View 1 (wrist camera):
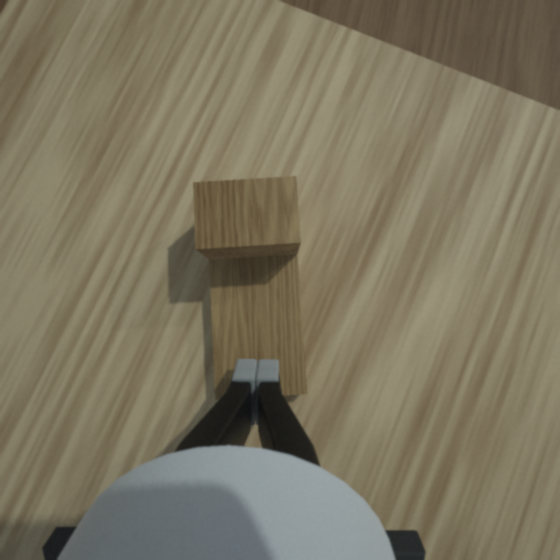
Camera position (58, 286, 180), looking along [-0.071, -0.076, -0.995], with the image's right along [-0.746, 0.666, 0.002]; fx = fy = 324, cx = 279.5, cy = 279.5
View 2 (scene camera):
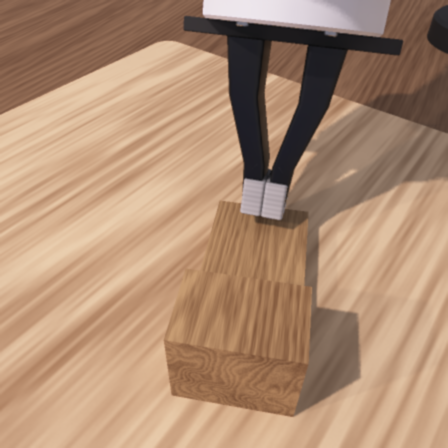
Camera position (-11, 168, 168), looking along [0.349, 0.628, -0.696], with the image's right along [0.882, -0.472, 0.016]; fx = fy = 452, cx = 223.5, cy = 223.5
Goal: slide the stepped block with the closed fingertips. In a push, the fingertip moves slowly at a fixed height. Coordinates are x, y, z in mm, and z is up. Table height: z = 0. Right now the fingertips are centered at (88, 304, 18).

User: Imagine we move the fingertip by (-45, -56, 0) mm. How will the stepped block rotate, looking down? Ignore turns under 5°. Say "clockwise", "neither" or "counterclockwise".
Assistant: neither

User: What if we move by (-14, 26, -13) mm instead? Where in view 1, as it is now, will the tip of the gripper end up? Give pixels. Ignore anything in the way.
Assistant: (312, 394)
